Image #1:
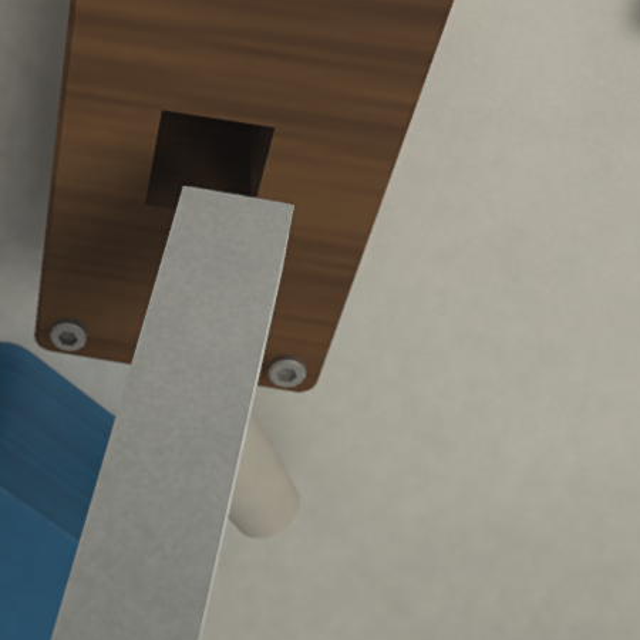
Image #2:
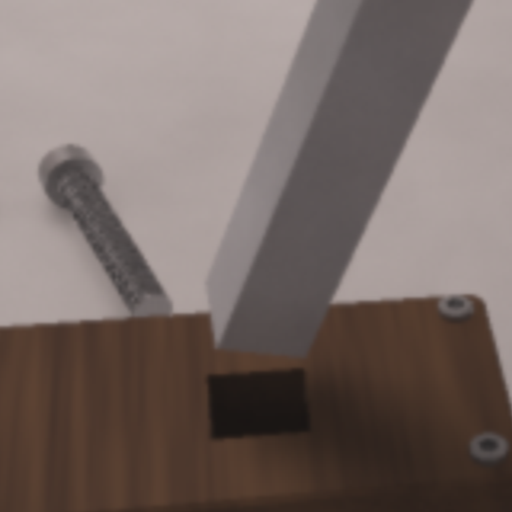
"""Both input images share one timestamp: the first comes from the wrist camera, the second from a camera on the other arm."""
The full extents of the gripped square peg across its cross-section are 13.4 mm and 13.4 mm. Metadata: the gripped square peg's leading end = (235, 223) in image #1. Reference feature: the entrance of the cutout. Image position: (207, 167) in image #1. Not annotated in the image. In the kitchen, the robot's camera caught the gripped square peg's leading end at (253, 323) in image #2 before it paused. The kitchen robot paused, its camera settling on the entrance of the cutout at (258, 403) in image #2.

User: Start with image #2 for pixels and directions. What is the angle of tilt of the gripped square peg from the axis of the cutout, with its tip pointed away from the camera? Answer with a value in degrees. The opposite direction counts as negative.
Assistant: 7
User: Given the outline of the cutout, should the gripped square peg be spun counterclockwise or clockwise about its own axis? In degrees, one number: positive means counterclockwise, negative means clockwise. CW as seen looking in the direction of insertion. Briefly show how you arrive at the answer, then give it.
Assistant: Across its tip, its midline runs from (214, 319) to (291, 327)
Matched to the cutout, that would run from (214, 316) to (291, 331)
So it's rolled about 6° counterclockwise
=> -6
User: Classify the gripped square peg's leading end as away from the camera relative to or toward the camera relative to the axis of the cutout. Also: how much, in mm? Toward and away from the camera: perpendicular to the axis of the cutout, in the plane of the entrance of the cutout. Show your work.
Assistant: Image #2: tip at (253, 323), cutout at (258, 403)
Image #1: tip at (235, 223), cutout at (207, 167)
Let g be the gap along the axis, d the offset away from image #2's camera, and s the offset to the right in image #2
s ≈ 0.2 mm
In image #2 it looks 11.8 mm out along the axis: 0.75 g + 0.66 d = 11.8
In image #1 it looks 3.9 mm across the axis (right is positive): 0.99 d - 0.14 s = 3.9
Solving: g = 12.2 mm, d = 4.0 mm
=> away, 4.0 mm
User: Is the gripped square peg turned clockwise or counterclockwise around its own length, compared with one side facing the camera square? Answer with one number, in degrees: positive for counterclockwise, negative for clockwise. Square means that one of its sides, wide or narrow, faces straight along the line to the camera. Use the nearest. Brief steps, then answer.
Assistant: Across its tip, its midline runs from (214, 319) to (291, 327)
Square to the camera, that would run from (216, 308) to (290, 339)
So it's rolled about 24° counterclockwise
=> 24
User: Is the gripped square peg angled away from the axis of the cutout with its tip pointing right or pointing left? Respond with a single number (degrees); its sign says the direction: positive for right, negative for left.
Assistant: -20
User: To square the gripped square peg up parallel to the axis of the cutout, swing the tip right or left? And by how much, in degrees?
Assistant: right, 20 deg
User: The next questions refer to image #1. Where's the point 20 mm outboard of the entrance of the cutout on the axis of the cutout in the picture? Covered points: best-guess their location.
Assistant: (202, 253)
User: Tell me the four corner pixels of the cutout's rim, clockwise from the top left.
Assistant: (161, 109), (275, 127), (250, 221), (144, 204)
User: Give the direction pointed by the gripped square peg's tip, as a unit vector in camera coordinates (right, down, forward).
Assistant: [0.28, -0.83, 0.48]
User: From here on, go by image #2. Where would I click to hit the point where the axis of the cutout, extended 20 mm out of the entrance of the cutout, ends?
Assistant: (249, 298)
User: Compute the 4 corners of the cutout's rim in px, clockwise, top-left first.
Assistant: (206, 375), (304, 367), (311, 431), (209, 440)
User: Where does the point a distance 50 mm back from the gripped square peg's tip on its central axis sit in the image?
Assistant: (366, 60)
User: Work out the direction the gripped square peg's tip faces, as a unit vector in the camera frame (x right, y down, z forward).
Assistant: [-0.42, 0.65, 0.63]
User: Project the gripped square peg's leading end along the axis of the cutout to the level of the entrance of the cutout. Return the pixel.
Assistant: (258, 385)
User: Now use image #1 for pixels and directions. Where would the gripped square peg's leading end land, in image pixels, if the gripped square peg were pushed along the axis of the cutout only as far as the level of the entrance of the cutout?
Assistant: (236, 173)
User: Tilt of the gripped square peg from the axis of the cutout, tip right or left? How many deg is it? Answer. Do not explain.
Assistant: right, 10 deg
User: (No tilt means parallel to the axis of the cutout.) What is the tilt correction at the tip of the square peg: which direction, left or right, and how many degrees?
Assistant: Left, 10°
